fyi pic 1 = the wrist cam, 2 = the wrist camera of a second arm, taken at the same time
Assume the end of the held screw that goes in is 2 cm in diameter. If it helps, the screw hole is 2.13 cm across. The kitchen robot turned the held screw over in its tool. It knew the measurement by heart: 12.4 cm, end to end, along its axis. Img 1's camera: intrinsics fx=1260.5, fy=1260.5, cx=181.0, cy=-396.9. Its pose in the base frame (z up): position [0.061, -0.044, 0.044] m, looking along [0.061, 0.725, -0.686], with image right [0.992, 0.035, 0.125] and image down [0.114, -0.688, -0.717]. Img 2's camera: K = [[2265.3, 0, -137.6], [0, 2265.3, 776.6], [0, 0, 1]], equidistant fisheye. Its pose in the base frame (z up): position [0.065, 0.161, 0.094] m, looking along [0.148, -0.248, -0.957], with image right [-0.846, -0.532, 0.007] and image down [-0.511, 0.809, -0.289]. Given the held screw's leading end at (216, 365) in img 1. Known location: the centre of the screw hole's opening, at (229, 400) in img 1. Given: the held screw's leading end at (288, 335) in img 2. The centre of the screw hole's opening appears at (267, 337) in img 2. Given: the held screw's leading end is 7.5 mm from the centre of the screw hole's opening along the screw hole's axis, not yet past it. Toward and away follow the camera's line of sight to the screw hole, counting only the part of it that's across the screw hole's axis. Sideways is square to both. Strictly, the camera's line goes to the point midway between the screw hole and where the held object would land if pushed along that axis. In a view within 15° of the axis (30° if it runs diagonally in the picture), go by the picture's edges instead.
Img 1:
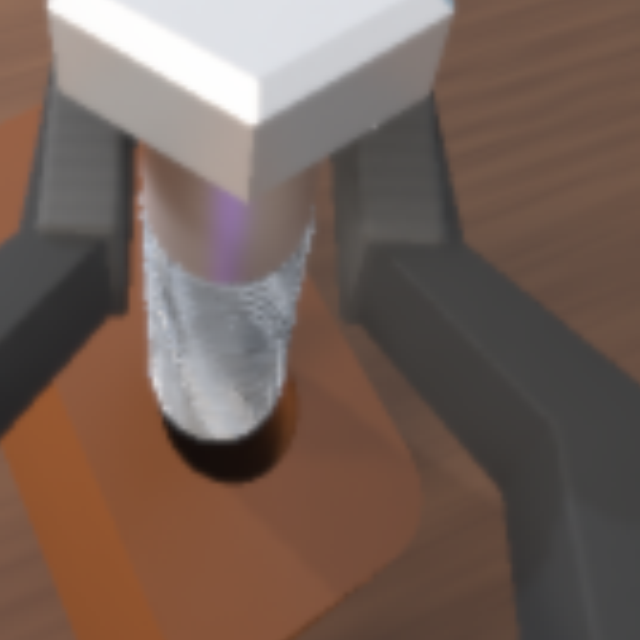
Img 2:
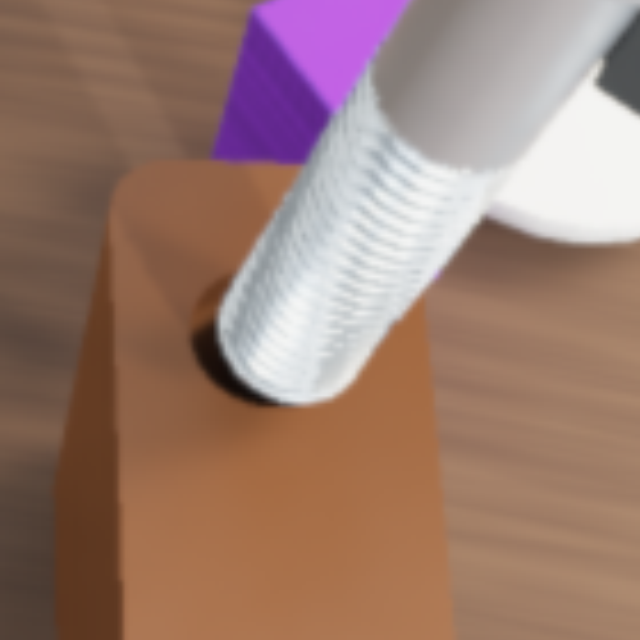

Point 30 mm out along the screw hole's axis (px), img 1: (262, 337)
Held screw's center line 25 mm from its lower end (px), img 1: (220, 308)
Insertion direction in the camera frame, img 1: [-0.13, 0.72, 0.69]
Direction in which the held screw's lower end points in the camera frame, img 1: [0.00, 0.72, 0.69]
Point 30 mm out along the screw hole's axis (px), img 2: (308, 223)
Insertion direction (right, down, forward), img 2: [-0.01, 0.29, 0.96]
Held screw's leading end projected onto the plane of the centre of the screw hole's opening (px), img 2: (278, 361)
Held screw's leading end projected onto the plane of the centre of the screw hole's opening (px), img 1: (209, 380)
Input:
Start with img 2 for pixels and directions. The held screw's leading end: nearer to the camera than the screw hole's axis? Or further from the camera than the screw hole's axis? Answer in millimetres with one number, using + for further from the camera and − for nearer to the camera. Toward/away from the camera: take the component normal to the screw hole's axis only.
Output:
-3
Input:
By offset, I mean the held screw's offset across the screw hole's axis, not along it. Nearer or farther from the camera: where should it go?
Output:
farther
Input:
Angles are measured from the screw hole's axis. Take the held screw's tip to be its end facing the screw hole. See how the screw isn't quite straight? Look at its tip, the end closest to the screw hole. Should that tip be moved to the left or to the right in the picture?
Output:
Right
